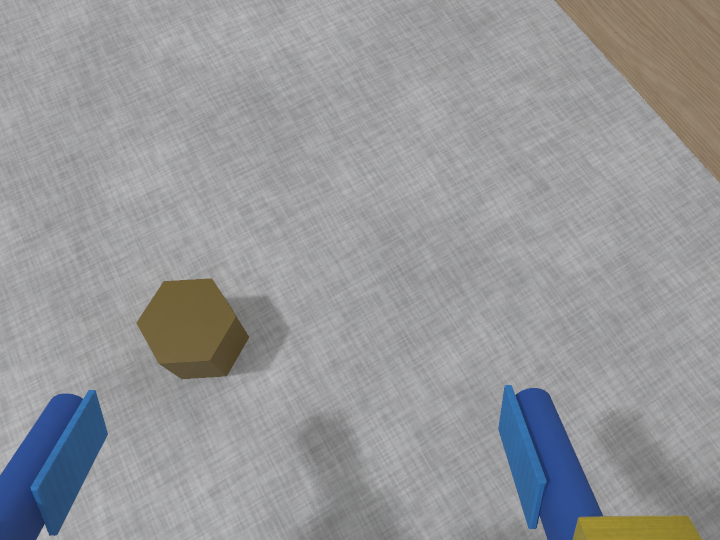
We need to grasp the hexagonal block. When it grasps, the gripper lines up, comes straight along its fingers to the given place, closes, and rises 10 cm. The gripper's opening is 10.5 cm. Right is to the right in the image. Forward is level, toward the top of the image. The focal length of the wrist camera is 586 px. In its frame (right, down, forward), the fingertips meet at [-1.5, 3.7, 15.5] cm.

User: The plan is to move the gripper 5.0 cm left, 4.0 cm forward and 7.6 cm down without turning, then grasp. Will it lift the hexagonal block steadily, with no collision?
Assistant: Yes.

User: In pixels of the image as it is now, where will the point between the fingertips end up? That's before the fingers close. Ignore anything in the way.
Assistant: [199, 336]

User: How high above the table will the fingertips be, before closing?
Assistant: 1.9 cm
